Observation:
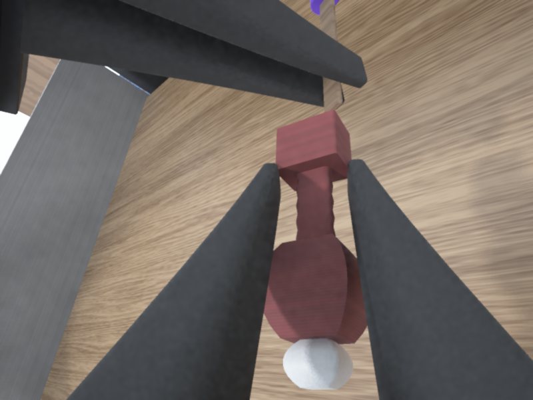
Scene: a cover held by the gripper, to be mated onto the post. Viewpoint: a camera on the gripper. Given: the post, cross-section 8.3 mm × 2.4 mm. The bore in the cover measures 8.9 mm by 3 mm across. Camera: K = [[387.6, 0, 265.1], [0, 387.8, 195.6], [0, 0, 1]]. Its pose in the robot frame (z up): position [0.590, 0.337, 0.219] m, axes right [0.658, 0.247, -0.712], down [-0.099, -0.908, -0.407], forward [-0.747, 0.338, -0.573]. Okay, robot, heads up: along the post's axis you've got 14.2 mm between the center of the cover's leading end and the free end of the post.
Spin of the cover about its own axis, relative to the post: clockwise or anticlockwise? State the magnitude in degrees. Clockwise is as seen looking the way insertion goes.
28 degrees clockwise
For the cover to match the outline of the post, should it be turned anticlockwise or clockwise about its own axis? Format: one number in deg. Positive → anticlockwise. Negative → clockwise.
28
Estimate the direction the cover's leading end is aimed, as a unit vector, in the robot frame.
[-0.26, 0.97, 0.04]
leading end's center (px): (313, 131)
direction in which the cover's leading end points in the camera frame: [0.04, -0.87, 0.50]
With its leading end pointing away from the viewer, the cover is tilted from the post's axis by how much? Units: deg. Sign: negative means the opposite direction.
-1
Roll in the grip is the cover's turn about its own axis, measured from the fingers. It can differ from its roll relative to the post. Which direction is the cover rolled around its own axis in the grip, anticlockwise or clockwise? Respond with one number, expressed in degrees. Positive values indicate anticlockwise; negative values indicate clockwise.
23
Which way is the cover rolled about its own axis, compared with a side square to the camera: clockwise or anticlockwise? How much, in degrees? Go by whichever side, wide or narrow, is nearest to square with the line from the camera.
24 degrees anticlockwise
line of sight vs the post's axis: 46 degrees
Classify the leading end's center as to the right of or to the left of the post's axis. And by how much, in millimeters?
7 mm left
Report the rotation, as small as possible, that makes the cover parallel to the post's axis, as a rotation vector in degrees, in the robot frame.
[-1, 0, 1]
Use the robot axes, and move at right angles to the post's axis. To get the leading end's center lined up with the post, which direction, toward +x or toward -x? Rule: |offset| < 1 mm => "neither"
+x
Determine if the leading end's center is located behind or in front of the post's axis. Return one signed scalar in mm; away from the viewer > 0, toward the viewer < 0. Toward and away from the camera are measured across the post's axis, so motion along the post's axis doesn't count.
-6
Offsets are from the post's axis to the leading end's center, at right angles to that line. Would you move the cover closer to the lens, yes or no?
No
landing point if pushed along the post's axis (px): (312, 98)
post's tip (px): (333, 109)
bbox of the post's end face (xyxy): [326, 102, 340, 115]
